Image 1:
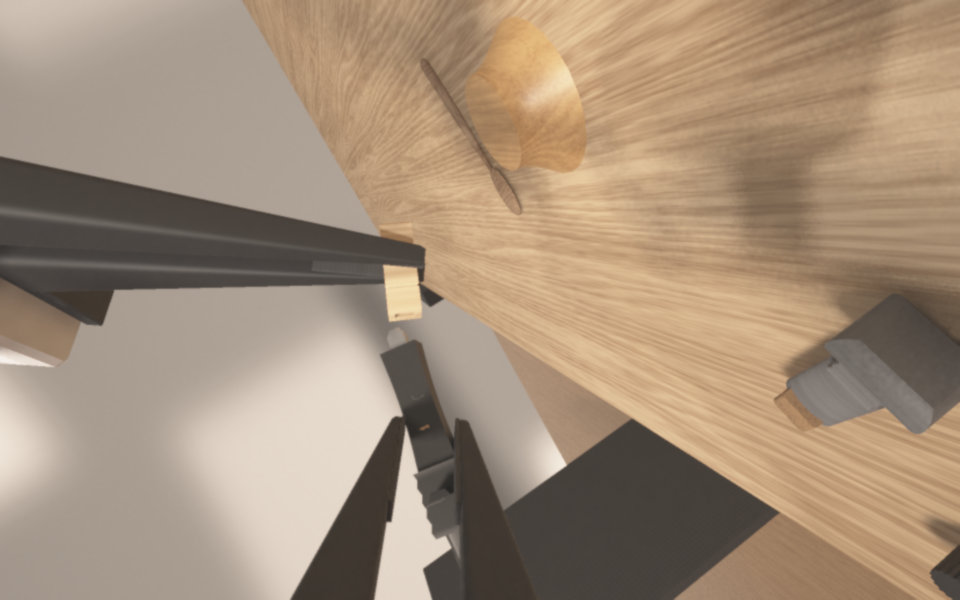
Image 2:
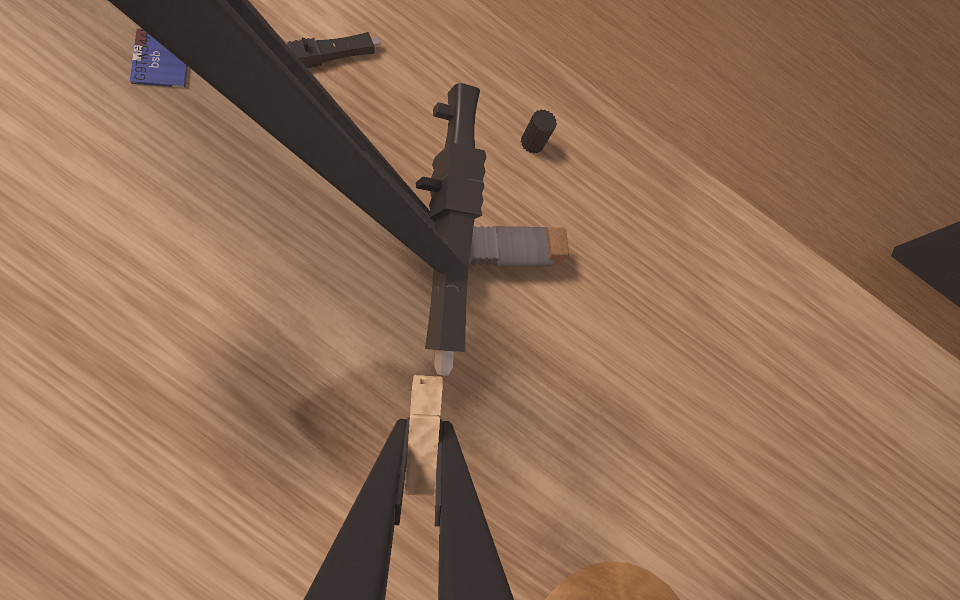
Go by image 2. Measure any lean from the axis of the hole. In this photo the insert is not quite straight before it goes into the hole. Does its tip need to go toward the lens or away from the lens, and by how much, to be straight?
Away from the lens, 12°

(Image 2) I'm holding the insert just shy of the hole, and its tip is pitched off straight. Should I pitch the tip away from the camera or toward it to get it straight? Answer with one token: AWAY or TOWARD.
AWAY

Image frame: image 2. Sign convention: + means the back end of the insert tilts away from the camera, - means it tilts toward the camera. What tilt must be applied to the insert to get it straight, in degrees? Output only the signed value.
-12

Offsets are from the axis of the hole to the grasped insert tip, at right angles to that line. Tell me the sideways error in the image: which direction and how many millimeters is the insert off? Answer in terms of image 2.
Right, 3.2 mm

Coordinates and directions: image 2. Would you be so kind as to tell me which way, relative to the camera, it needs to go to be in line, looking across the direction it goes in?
Away from the camera

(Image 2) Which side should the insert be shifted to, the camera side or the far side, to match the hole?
The far side, 3.0 mm.
